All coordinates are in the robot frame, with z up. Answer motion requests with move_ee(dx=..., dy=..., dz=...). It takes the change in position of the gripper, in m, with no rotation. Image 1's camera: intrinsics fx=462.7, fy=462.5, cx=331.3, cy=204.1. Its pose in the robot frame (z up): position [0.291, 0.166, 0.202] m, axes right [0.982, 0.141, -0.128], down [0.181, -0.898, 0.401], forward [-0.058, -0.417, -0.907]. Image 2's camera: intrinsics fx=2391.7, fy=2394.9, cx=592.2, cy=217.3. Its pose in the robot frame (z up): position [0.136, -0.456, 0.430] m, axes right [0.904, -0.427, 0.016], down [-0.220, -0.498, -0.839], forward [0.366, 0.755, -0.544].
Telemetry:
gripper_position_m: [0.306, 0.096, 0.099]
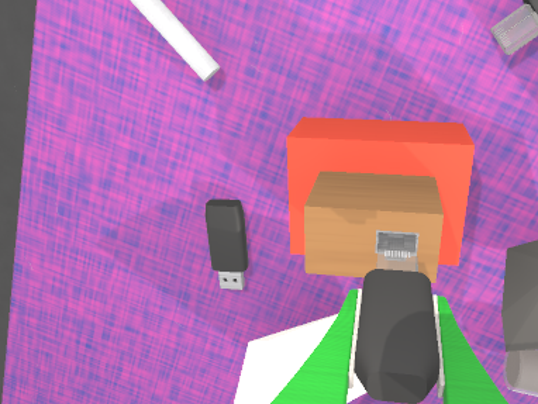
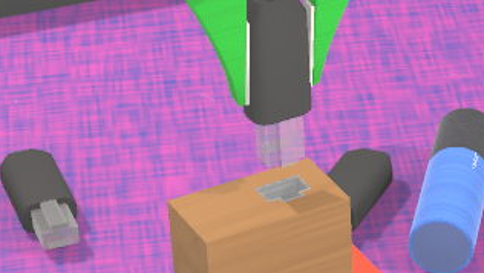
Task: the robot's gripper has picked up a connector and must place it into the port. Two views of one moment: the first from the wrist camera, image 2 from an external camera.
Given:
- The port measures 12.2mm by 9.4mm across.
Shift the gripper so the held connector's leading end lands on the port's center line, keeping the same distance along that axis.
move_ee(dx=0.000, dy=0.000, dz=0.000)
